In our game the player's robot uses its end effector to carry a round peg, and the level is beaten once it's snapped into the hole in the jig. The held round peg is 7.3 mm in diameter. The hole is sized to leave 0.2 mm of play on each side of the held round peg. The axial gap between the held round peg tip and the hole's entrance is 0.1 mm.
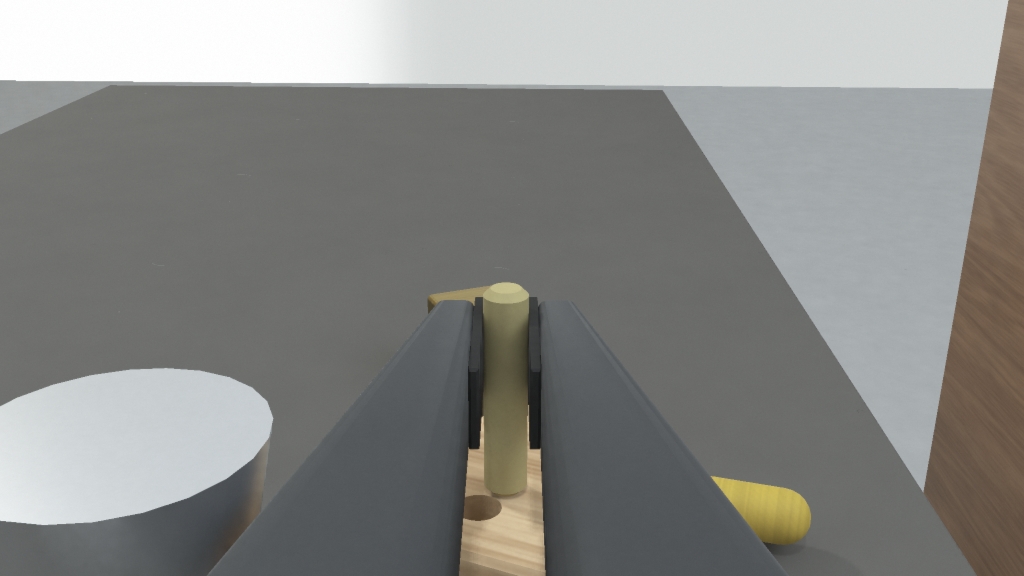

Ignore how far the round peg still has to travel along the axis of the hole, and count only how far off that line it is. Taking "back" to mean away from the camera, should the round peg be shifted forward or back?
forward

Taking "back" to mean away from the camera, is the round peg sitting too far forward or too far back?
too far back

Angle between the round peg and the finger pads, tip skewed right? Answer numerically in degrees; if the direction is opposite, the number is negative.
0.0
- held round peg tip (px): (505, 488)
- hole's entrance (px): (478, 507)
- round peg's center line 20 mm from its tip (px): (505, 383)
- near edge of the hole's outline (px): (478, 520)
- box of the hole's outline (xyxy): [455, 494, 501, 520]
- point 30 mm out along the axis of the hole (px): (477, 341)
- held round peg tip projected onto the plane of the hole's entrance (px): (505, 489)
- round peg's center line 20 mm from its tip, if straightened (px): (505, 383)
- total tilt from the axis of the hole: 0.0 deg
